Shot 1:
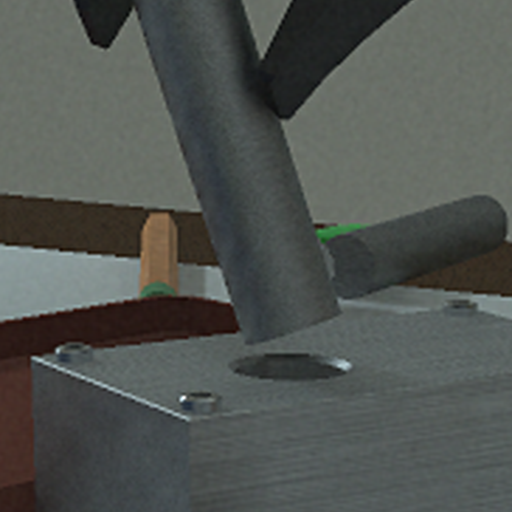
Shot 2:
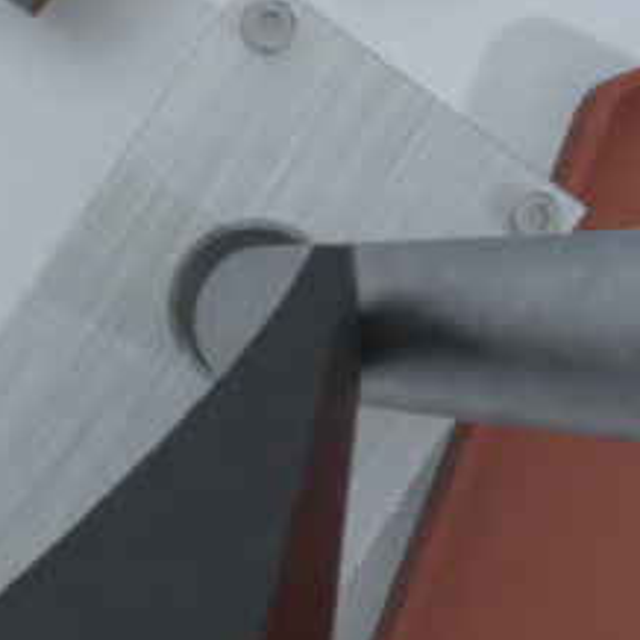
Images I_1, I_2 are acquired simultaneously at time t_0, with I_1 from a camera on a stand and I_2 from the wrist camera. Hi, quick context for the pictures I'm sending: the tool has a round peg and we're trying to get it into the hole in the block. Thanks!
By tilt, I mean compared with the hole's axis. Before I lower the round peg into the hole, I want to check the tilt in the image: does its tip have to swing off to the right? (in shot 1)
No
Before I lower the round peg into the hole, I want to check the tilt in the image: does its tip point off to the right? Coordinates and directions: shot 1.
Yes
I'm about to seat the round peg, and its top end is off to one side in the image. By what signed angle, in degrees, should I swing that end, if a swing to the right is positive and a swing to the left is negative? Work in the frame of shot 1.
18.8°
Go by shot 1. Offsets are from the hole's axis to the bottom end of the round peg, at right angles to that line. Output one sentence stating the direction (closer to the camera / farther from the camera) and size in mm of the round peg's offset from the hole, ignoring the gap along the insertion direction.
The round peg is 1.4 mm farther from the camera.
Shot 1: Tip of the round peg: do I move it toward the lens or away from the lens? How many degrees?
Away from the lens, 7.4°
